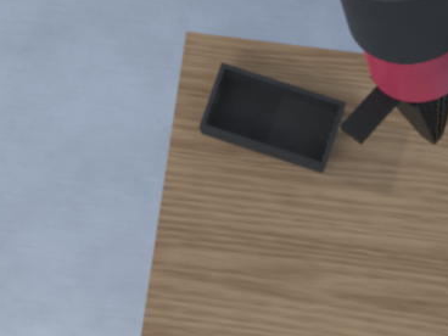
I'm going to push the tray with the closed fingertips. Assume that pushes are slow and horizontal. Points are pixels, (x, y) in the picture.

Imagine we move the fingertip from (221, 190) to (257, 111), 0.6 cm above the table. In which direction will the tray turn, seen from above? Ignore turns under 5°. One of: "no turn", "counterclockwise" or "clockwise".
clockwise
